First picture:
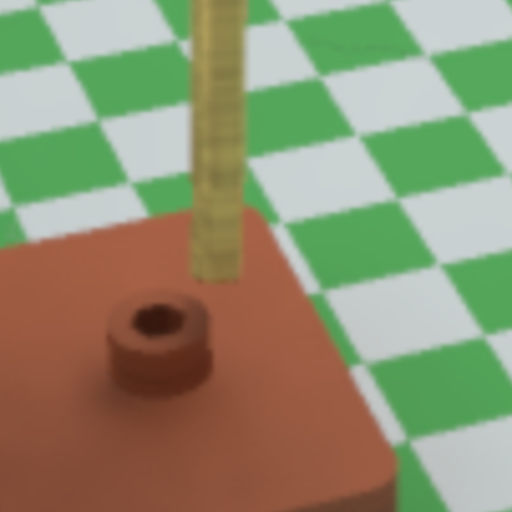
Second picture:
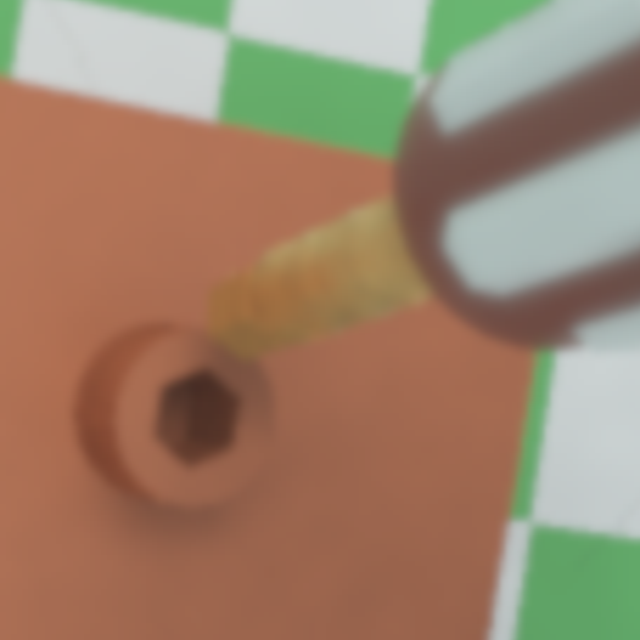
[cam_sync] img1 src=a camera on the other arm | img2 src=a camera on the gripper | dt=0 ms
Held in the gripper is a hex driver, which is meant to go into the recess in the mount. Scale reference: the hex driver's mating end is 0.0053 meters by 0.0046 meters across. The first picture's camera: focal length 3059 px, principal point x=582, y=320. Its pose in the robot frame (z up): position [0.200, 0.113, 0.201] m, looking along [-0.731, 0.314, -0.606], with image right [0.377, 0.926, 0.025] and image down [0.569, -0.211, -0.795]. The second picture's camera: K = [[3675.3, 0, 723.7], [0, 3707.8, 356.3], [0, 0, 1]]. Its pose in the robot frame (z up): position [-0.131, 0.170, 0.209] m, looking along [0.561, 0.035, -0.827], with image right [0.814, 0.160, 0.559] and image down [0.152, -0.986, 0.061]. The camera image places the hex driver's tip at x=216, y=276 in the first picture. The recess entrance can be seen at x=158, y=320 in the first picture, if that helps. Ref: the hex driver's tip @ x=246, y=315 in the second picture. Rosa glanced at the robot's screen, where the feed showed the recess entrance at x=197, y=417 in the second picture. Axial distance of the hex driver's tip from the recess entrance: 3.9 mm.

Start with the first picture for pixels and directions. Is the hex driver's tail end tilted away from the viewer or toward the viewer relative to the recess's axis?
away
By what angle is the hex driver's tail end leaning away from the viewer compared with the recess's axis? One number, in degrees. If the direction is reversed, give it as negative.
14
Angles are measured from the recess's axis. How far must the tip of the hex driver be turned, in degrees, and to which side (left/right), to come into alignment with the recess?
4 degrees, right
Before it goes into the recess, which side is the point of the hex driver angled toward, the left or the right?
It's angled toward the left.
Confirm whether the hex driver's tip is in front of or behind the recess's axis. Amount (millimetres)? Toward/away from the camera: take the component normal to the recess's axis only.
1.4 mm behind
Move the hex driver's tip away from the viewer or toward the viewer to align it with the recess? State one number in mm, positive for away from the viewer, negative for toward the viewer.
-1.4
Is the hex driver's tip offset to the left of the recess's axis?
no
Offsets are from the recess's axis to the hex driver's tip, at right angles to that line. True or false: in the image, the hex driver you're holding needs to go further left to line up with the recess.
True
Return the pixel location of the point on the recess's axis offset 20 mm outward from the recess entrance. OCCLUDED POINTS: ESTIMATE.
x=145, y=152
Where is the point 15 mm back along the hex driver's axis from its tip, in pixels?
x=217, y=132
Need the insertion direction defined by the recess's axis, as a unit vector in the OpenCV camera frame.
[-0.02, 0.80, 0.61]
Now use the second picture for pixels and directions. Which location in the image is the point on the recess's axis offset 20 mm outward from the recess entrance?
x=363, y=446
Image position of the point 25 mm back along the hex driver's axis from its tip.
x=375, y=261
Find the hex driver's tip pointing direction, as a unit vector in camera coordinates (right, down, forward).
[-0.38, 0.10, 0.92]
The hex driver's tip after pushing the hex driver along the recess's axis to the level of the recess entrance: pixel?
x=215, y=311
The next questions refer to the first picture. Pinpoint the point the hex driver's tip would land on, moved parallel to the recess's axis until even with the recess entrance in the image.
x=218, y=307
